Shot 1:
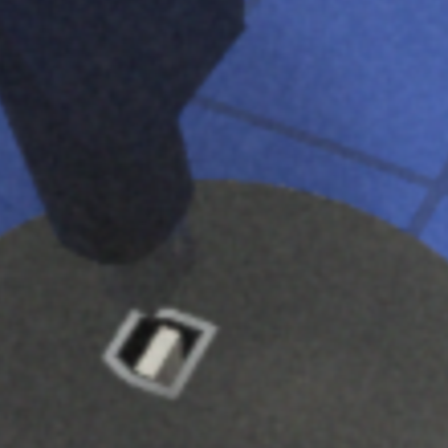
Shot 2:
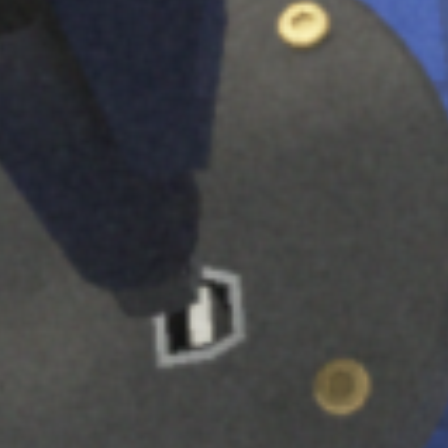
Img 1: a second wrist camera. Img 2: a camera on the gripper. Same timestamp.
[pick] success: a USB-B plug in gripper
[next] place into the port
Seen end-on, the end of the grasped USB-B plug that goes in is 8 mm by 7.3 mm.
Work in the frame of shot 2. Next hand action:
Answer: Swing the USB-B plug's top 2° left and 7° toward the bottom of the picture, pivoting on its tip. Twist it 7° counterclockwise, as seen from its top. Then push it straight in.
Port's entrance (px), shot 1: [157, 347]
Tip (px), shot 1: [146, 276]
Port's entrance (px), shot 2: [198, 313]
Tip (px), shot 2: [166, 279]
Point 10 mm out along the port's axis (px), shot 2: [174, 288]
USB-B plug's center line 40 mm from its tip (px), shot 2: [41, 54]
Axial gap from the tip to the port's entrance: 12.9 mm
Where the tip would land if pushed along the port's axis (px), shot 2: [198, 313]
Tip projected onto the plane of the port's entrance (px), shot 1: [156, 348]

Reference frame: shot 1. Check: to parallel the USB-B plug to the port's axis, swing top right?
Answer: Yes

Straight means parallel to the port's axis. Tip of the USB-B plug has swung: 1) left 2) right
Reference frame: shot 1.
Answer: 2
